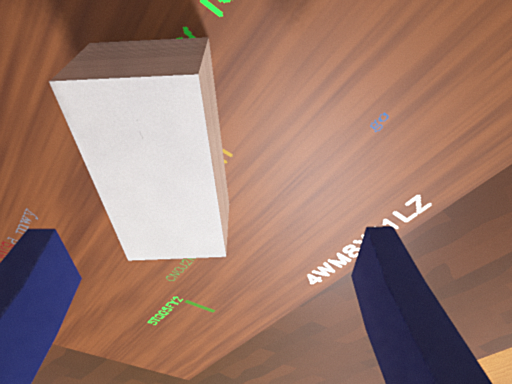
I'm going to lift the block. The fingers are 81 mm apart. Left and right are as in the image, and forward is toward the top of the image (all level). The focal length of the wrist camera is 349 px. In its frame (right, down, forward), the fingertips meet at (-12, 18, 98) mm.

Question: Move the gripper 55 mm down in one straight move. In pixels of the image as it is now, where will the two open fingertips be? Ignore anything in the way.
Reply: (123, 146) and (325, 146)

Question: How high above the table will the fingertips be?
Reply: 19 mm

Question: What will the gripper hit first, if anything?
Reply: The block
